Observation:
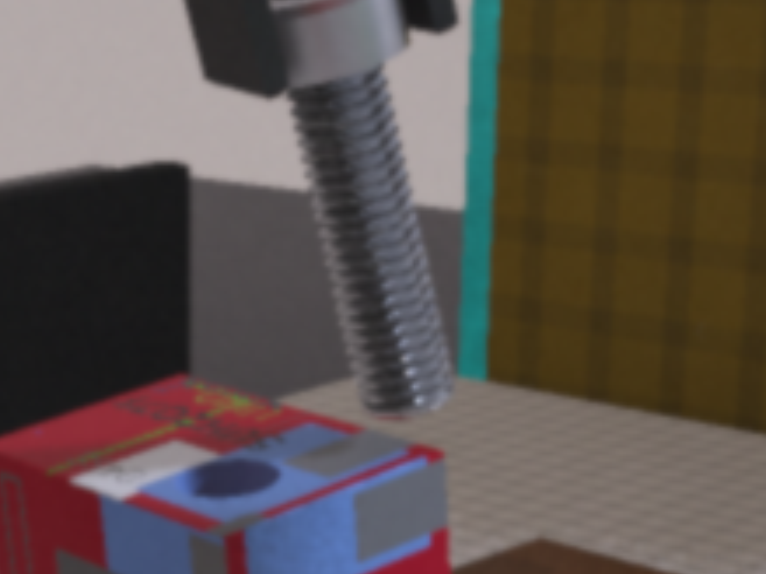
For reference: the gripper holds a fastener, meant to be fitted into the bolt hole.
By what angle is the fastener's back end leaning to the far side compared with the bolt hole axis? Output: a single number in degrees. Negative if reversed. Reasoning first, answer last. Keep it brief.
If it were straight, the fastener would be seen about 71° from end-on
It's seen about 67° from end-on
Its back end leans 71 - 67 = 4° to the near side, so its leading end points to the far side
Answer: -4

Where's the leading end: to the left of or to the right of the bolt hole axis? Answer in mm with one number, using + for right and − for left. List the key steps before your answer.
Leading end at (408, 400), bolt hole at (227, 478)
Gap along the axis ≈ 5.6 mm
Pushed straight in, it lands at (410, 432)
Its miss has a component of 186.3 px right
Scale that way ≈ 6.28 px/mm
Offset = 186.3 / 6.28 = 29.7 mm
Answer: 29.7

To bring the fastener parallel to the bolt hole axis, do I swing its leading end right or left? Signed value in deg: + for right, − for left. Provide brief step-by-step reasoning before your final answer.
Leading end at (408, 400)
50 mm back along its center line: (341, 109)
If it were straight, that would be at (390, 95)
The difference has a component of 51.2 px left
At about 6.6 px/mm, that's 51.2 / 6.6 = 7.8 mm
Its back end leans asin(7.8 / 50) = 9° that way, so its leading end points right
Answer: -9

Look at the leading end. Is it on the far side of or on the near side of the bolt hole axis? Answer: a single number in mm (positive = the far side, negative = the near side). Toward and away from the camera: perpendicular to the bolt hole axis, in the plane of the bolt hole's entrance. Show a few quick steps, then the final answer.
Leading end at (408, 400), bolt hole at (227, 478)
Gap along the axis ≈ 5.6 mm
Pushed straight in, it lands at (410, 432)
Its miss has a component of 32.6 px to the far side
Scale that way ≈ 2.17 px/mm
Offset = 32.6 / 2.17 = 15.0 mm
Answer: 15.0
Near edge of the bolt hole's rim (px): (226, 497)
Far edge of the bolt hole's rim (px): (227, 459)
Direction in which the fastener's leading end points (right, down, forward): [0.28, 0.89, 0.37]
